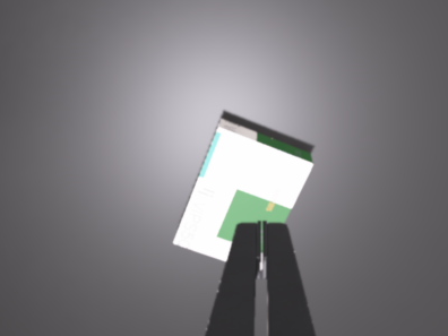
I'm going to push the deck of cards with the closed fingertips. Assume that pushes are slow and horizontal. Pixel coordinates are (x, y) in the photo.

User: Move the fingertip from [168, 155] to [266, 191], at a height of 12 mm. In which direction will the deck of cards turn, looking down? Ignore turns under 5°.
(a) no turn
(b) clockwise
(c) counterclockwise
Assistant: b
